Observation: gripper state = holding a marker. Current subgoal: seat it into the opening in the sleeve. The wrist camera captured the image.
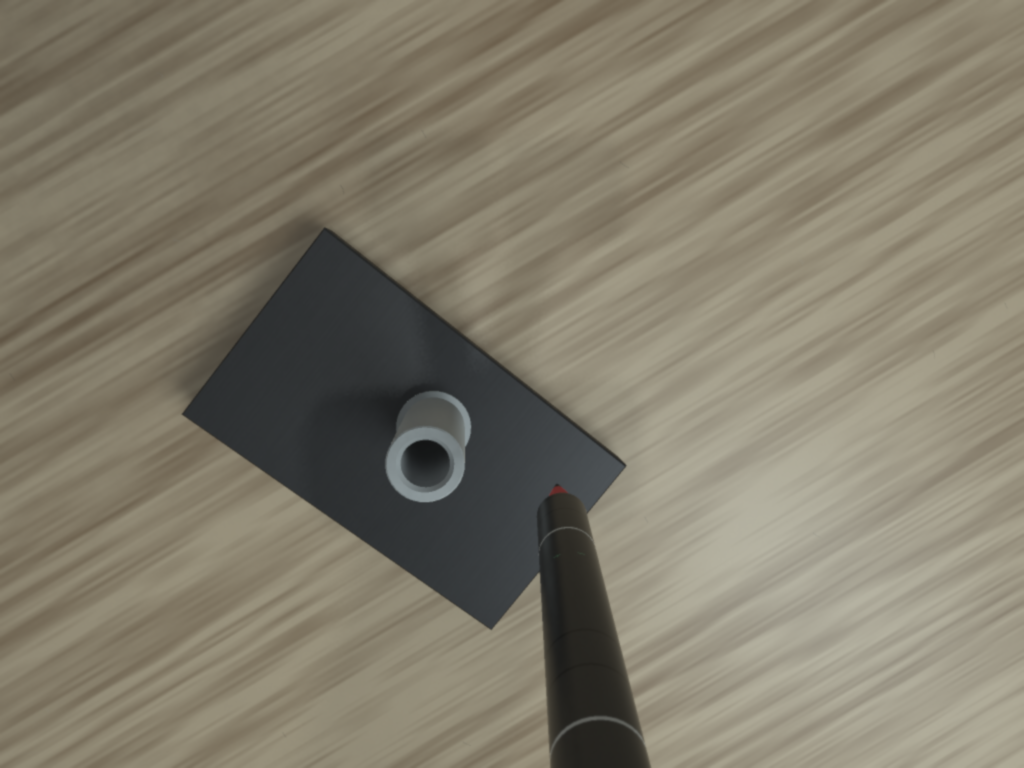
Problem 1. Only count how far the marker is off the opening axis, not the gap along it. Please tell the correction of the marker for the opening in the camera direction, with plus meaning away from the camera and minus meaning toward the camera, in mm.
-10 mm

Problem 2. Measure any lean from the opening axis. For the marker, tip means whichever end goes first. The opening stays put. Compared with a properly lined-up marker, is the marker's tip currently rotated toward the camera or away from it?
The tip is rotated 2° toward the camera.

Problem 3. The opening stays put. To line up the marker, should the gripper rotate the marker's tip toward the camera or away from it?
Rotate the tip 2° away from the camera.

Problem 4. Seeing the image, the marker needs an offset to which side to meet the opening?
The left

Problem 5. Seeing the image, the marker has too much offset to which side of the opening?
The right

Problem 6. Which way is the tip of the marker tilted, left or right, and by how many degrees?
Right, 6 degrees

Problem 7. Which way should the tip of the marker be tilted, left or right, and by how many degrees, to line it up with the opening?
Left, 6 degrees
